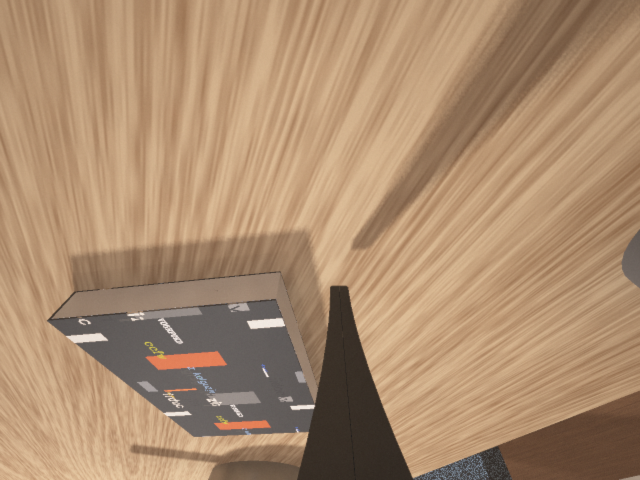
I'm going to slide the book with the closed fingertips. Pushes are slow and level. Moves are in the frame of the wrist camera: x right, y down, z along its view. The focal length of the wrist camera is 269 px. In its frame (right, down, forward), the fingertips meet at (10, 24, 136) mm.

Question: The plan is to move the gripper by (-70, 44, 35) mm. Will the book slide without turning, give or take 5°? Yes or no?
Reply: No

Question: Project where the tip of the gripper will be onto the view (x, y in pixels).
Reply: (225, 347)

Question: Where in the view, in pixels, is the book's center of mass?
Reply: (225, 376)

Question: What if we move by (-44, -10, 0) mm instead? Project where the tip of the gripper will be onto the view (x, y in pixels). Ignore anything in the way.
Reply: (251, 268)

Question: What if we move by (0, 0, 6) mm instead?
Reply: (338, 285)
